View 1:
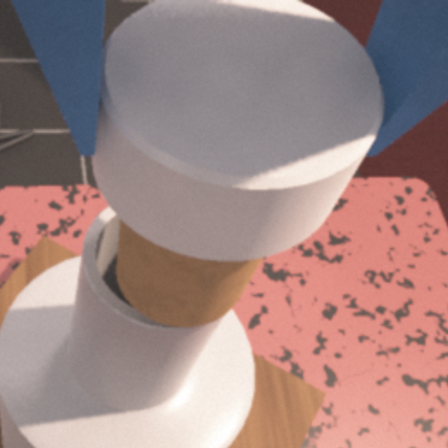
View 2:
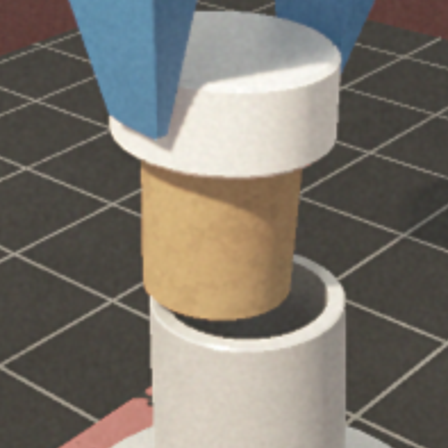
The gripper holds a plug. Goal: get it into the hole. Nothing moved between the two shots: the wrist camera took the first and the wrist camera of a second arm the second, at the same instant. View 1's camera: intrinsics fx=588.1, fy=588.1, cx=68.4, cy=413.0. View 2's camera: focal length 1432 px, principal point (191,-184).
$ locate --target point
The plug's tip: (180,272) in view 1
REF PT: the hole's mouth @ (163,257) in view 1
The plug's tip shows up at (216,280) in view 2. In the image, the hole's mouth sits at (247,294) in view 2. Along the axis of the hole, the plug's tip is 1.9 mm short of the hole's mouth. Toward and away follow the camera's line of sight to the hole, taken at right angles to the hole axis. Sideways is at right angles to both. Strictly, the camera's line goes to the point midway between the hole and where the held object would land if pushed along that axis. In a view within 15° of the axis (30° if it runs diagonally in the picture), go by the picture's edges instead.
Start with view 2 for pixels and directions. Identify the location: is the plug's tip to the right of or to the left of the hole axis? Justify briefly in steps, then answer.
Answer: Bottom at (216,280), hole at (247,294)
Gap along the axis ≈ 1.9 mm
Pushed straight in, it lands at (216,290)
Its miss has a component of 30.1 px to the left
Scale that way ≈ 5.39 px/mm
Offset = 30.1 / 5.39 = 5.6 mm
Answer: left

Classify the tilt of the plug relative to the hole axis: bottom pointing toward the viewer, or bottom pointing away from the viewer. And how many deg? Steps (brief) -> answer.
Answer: If it were straight, the plug would be seen about 61° from end-on
It's seen about 62° from end-on
Its upper end leans 62 - 61 = 1° away from the viewer, so its bottom points toward the viewer
Answer: toward, 1°

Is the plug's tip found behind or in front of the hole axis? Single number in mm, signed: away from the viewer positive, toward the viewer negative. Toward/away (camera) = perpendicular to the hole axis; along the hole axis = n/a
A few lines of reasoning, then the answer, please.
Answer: View 2: bottom at (216,280), hole at (247,294)
View 1: bottom at (180,272), hole at (163,257)
Let g be the gap along the axis, d the offset away from view 2's camera, and s the offset to the right in view 2
s ≈ -5.6 mm
In view 2 it looks 2.5 mm out along the axis: 0.87 g + 0.5 d + 0.01 s = 2.5
In view 1 it looks -1.8 mm out along the axis: 0.62 g - 0.71 d + 0.32 s = -1.8
Solving: g = 2.0 mm, d = 1.7 mm
Answer: 1.7

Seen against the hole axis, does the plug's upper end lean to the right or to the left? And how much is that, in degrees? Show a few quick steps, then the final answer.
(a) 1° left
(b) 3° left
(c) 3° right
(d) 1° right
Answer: Bottom at (216,280)
30 mm back along its center line: (223,128)
If it were straight, that would be at (213,129)
The difference has a component of 10.0 px to the right
At about 5.49 px/mm, that's 10.0 / 5.49 = 1.8 mm
Its upper end leans asin(1.8 / 30) = 3° that way, so its bottom points to the left
Answer: c
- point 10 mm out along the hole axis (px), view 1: (174,227)
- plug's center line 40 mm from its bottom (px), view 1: (230,110)
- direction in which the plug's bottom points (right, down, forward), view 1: [-0.02, 0.40, 0.92]
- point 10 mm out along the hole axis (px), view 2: (246,245)
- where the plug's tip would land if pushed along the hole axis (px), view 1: (177,277)

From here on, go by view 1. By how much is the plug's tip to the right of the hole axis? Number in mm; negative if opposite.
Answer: 4.5

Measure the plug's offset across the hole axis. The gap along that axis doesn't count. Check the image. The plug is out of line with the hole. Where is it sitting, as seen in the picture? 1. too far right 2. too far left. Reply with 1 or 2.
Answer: 1
